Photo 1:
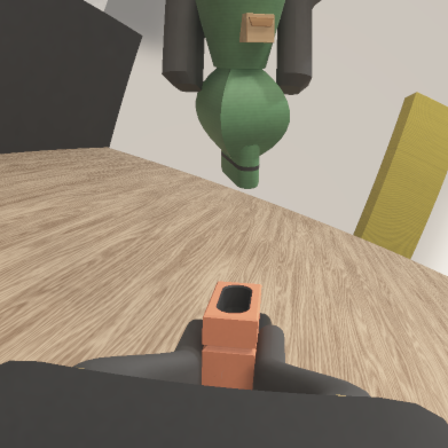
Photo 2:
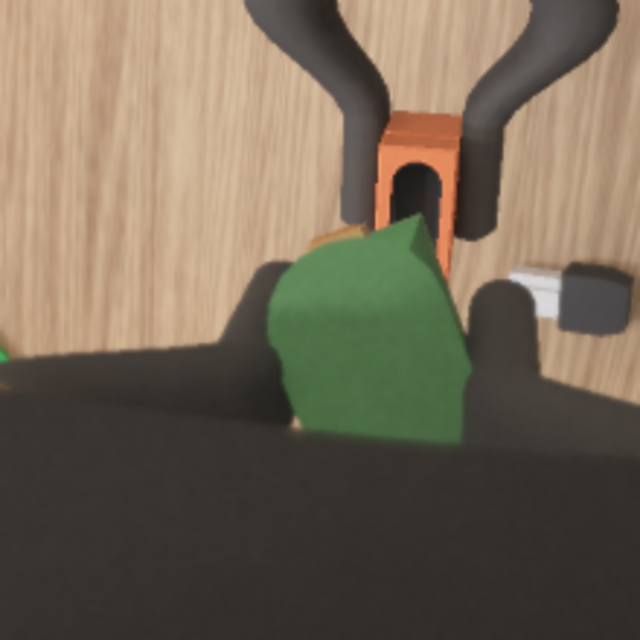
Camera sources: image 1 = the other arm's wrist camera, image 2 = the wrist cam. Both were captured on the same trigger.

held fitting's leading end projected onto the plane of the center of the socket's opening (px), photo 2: (416, 224)
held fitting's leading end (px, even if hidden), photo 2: (400, 295)
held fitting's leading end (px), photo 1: (239, 177)
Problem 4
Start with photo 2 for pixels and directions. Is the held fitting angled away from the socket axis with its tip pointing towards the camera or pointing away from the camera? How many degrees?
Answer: away, 14°
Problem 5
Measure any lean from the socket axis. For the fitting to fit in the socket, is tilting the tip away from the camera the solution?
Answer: No
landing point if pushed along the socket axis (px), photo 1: (234, 296)
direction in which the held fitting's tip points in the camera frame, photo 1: [0.02, 0.84, 0.54]
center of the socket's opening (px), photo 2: (414, 219)
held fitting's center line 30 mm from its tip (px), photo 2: (378, 345)
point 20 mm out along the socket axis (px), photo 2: (402, 270)
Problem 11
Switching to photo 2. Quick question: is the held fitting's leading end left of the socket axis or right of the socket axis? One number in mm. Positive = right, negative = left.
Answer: 0
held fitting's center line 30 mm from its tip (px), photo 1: (238, 31)
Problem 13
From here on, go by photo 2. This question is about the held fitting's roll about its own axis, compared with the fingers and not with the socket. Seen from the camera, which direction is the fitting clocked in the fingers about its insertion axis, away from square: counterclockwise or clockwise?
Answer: counterclockwise
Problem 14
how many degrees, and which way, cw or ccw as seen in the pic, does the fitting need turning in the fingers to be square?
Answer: 25° cw
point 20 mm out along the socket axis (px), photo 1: (239, 208)
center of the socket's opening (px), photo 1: (235, 297)
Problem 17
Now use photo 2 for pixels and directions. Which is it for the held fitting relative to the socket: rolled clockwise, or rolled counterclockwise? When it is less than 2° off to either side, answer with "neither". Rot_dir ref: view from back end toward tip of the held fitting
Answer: counterclockwise
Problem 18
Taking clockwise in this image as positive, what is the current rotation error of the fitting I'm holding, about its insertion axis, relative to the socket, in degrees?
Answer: -25°
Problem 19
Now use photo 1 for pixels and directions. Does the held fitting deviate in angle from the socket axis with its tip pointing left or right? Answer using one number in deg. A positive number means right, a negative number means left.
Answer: 1
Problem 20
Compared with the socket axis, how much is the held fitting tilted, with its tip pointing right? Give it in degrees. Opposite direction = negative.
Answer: 1
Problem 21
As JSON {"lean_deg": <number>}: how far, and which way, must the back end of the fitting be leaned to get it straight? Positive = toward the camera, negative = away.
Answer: {"lean_deg": -14}
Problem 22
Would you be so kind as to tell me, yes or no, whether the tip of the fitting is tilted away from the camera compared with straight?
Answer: Yes
